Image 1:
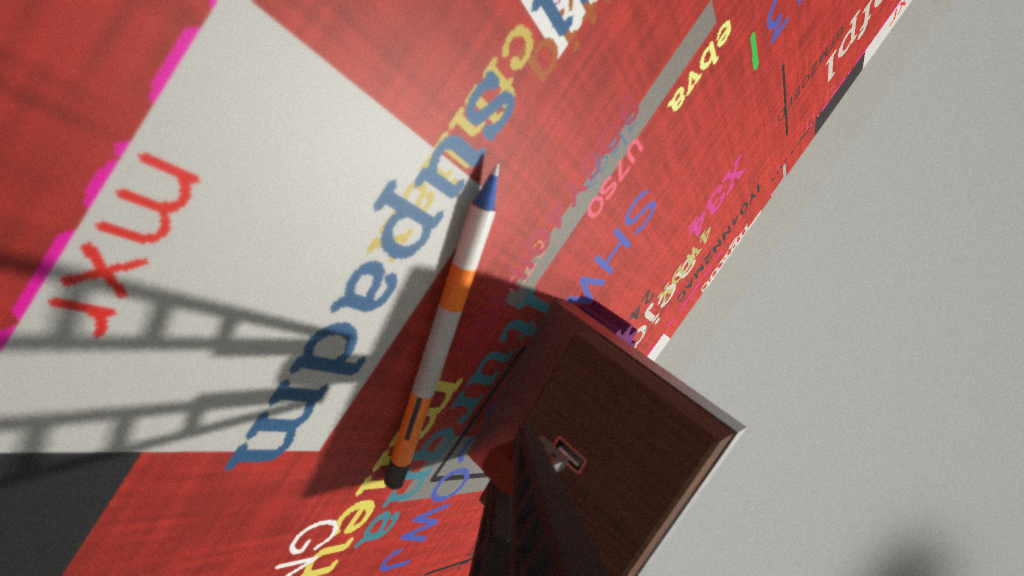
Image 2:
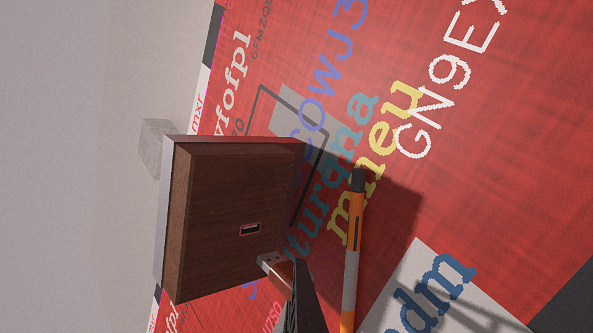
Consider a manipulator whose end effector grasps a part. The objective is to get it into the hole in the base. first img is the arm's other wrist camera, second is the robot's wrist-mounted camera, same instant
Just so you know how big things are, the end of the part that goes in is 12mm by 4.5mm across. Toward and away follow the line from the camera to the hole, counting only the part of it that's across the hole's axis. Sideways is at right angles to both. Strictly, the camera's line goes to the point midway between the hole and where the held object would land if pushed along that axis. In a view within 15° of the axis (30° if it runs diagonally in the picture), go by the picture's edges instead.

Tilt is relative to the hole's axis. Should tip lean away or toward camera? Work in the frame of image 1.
toward
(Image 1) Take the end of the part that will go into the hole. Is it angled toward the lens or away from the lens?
Away from the lens
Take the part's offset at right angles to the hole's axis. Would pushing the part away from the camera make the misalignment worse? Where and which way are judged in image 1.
No
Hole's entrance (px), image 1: [568, 454]
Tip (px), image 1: [553, 452]
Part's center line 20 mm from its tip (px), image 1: [521, 463]
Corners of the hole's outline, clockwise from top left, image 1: [559, 438], [584, 461], [577, 471], [553, 448]
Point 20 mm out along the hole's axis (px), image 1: [539, 465]
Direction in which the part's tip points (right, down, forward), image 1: [0.54, 0.08, 0.83]
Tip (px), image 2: [266, 256]
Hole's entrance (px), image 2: [250, 228]
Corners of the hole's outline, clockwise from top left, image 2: [241, 226], [260, 223], [259, 230], [240, 234]
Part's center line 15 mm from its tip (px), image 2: [283, 273]
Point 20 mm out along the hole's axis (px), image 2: [271, 246]
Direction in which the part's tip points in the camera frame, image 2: [-0.61, -0.37, 0.70]
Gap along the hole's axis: 19 mm
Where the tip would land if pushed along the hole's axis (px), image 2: [247, 239]
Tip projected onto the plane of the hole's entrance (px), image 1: [579, 443]
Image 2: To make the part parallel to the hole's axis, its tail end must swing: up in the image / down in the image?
Up
